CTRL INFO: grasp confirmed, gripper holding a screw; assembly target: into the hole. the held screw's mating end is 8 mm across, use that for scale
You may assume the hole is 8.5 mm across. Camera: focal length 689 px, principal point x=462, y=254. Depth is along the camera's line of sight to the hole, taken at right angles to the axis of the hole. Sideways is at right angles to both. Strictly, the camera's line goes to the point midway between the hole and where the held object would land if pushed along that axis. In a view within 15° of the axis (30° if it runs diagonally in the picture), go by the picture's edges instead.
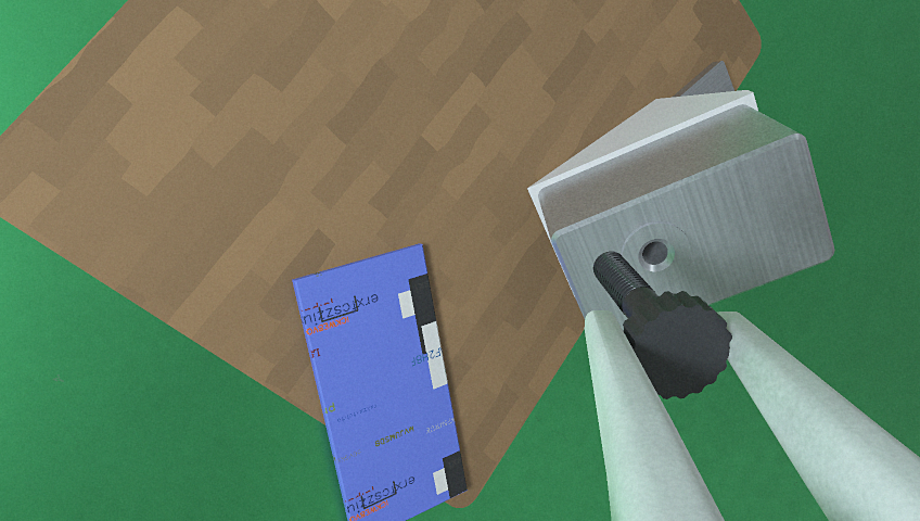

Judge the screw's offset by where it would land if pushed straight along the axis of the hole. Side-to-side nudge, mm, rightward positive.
12.7 mm
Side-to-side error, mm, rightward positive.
-12.7 mm
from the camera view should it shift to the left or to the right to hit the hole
to the right
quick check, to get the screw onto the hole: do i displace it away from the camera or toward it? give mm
away from the camera, 36.2 mm
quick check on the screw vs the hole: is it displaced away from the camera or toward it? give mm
toward the camera, 36.2 mm
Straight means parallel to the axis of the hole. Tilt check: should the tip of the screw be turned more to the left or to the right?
right
